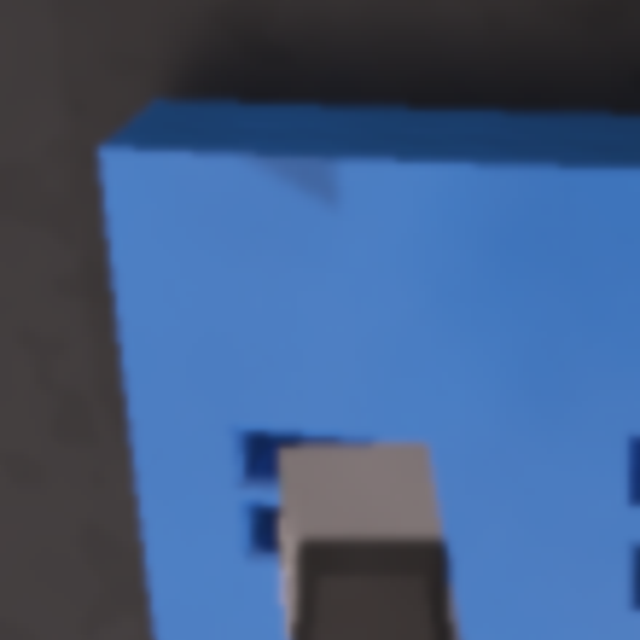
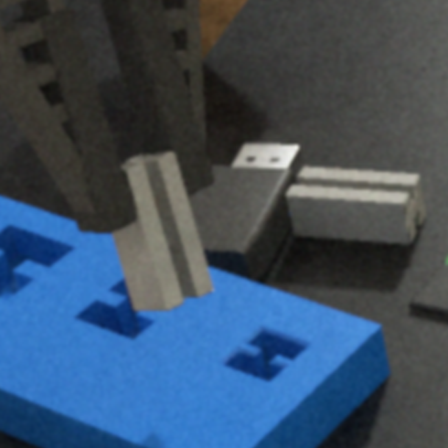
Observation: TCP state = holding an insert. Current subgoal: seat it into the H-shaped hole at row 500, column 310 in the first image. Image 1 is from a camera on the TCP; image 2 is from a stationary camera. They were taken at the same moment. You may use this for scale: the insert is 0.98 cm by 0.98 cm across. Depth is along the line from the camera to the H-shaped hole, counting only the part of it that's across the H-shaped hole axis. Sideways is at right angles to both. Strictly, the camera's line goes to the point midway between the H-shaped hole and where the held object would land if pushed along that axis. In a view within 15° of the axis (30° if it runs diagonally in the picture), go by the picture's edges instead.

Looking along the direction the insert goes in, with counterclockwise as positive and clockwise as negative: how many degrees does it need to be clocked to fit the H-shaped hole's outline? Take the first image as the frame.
6°

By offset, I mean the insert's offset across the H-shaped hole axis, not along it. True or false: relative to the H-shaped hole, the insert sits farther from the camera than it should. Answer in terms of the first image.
False

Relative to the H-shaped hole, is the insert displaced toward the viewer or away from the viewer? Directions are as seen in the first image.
Toward the viewer
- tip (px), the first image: [351, 495]
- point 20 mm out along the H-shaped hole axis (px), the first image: [219, 635]
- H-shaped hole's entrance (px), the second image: [265, 353]
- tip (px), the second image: [174, 302]
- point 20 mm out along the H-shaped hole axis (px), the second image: [243, 262]
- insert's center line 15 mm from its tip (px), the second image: [150, 218]
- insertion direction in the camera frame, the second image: [0.08, 0.85, 0.53]
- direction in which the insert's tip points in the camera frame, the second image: [0.24, 0.96, 0.14]
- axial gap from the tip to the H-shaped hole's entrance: 15.2 mm
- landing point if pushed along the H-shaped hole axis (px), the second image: [192, 370]
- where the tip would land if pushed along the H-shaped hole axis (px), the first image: [413, 398]
